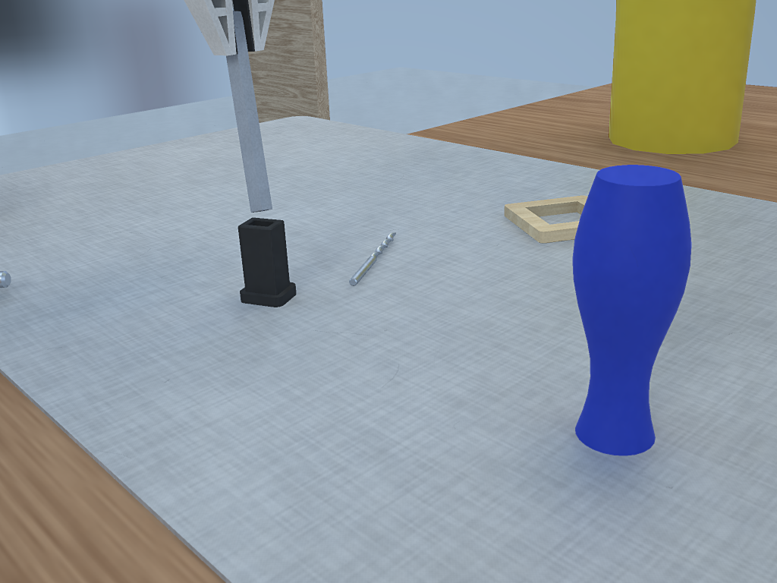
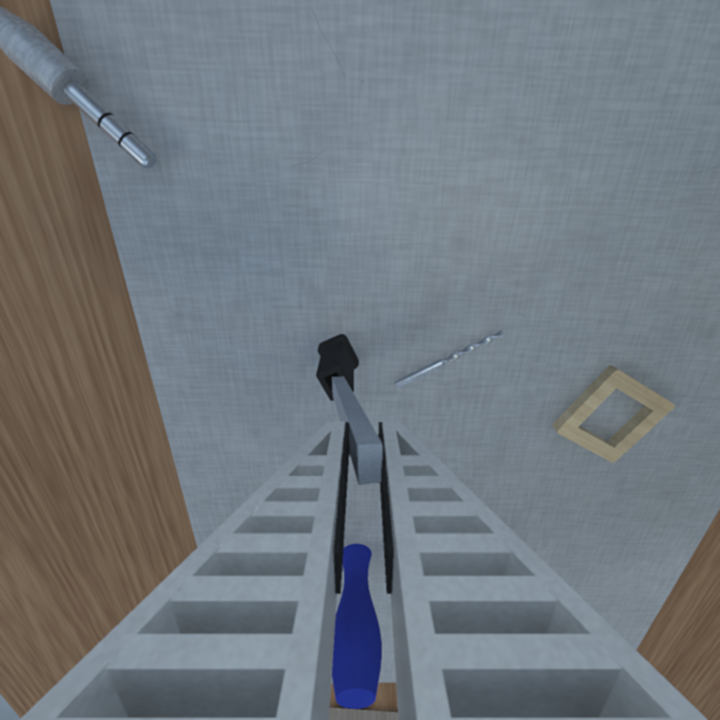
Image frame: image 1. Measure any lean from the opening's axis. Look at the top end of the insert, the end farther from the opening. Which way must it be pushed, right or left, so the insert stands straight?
Right

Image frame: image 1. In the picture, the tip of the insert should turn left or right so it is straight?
left

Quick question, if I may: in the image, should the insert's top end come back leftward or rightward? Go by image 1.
It should come back 3° rightward.

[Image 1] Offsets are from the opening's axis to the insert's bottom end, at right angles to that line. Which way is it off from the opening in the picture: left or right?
Right

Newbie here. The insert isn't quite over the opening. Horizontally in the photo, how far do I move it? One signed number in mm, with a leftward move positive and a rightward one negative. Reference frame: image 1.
+1 mm

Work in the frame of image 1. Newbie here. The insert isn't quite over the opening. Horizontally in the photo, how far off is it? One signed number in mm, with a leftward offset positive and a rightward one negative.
-1 mm

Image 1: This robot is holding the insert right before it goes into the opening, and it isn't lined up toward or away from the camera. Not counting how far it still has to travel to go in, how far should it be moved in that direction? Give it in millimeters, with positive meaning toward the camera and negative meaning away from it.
+2 mm

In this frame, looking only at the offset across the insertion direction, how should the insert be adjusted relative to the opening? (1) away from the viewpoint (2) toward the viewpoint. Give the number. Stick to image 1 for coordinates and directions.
2

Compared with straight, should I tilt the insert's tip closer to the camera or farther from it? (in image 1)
Farther from the camera.
